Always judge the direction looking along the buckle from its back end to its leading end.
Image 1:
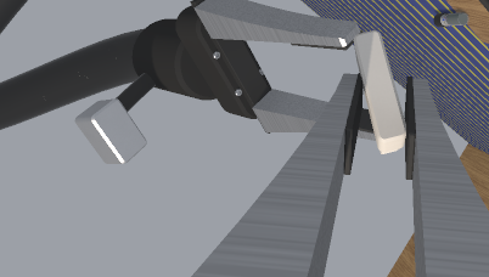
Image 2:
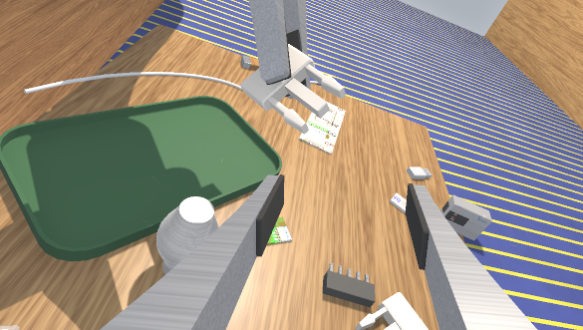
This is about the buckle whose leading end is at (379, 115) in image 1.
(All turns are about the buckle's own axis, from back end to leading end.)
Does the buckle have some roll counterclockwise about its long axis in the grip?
yes
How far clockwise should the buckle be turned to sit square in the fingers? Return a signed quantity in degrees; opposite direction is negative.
18.1
